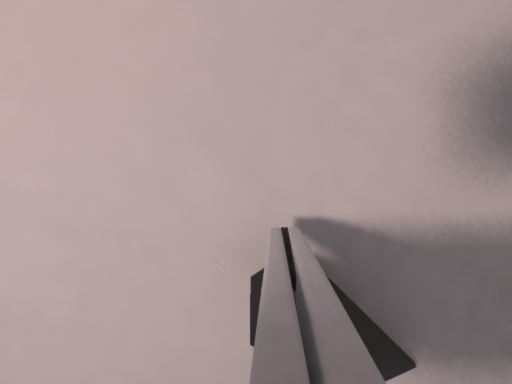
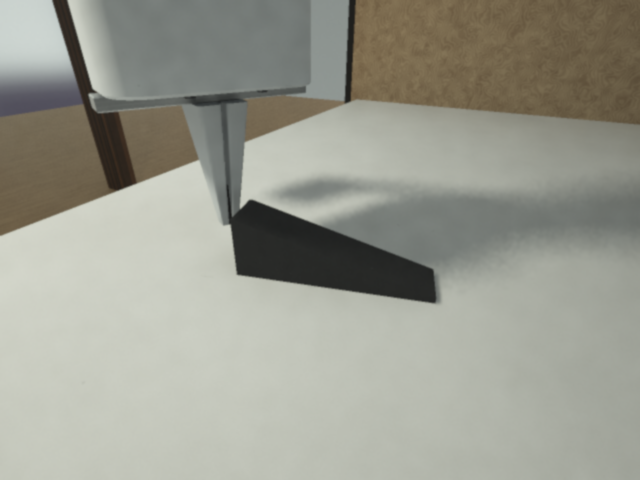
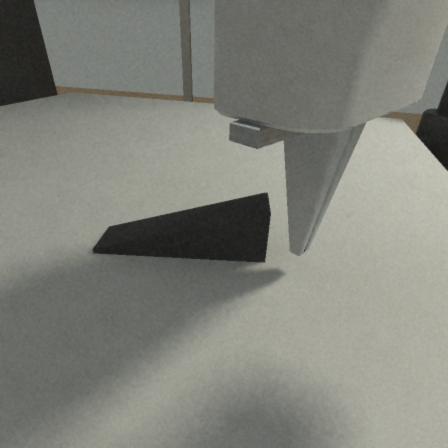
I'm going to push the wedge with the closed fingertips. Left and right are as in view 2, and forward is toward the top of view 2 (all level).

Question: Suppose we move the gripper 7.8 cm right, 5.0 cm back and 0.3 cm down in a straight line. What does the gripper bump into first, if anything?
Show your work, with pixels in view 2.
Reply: Path of the gripper's tip: (229, 222) to (377, 280)
Height above the table: 1.3 cm to 1.0 cm
After 1.2 cm, a finger hits the wedge at (249, 199).
Answer: The wedge
